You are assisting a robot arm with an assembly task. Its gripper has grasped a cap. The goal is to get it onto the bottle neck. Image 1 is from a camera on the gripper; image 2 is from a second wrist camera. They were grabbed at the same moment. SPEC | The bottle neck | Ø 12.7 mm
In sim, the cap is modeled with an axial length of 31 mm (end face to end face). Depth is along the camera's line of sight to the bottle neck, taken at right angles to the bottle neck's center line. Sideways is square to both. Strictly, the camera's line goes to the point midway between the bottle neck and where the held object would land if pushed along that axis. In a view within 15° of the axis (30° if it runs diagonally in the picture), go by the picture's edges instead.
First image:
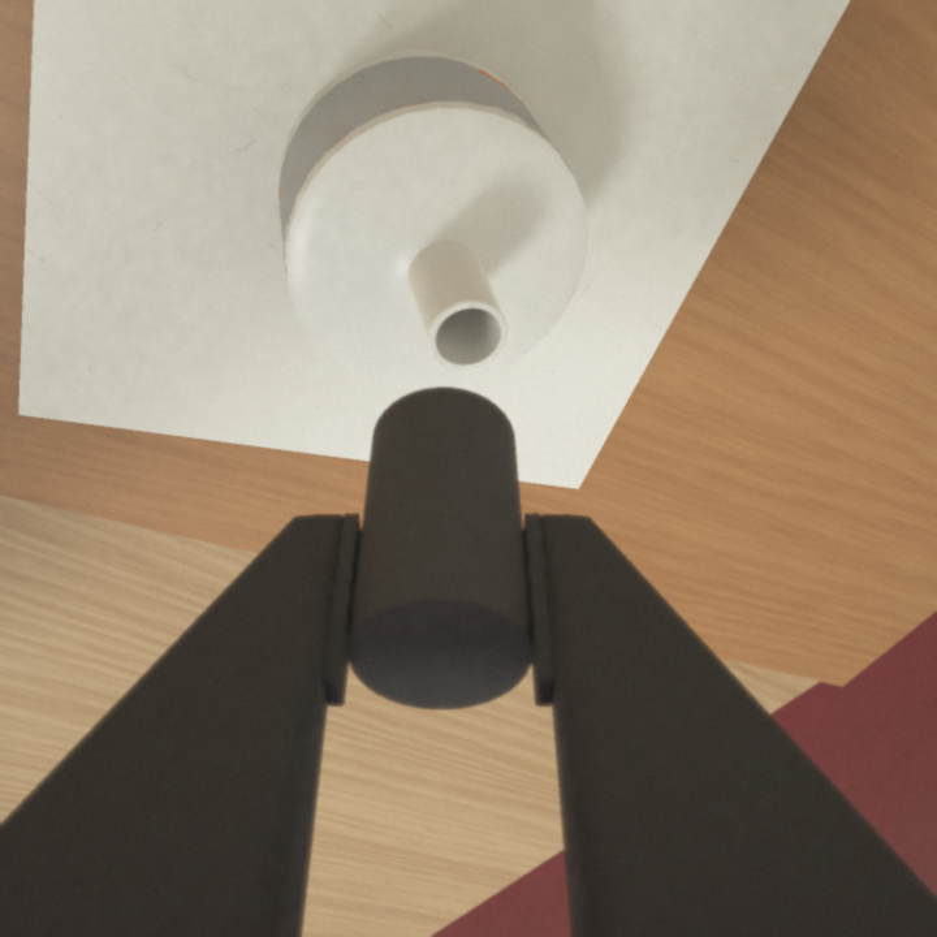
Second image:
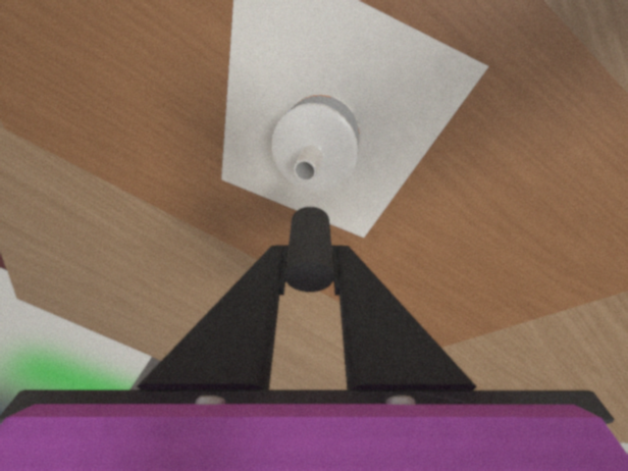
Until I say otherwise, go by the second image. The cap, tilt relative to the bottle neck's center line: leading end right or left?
left

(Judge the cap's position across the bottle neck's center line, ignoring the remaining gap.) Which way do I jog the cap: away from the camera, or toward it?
toward

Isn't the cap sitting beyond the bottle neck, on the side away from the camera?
Yes

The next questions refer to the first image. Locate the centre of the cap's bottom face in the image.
(443, 443)

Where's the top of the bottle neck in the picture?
(468, 337)

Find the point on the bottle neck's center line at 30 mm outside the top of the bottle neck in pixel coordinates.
(515, 463)

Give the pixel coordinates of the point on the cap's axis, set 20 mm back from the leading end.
(441, 567)

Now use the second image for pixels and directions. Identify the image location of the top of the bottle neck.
(304, 170)

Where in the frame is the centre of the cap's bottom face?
(310, 221)

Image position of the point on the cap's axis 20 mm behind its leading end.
(309, 254)

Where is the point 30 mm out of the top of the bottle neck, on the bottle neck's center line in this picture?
(289, 201)

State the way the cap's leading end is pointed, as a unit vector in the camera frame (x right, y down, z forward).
[0.00, -0.67, 0.74]

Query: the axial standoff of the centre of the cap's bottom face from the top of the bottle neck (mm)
32.9

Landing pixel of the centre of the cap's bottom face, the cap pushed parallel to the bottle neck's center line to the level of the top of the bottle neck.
(322, 185)

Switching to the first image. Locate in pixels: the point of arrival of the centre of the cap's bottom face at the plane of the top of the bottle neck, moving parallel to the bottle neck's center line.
(402, 301)
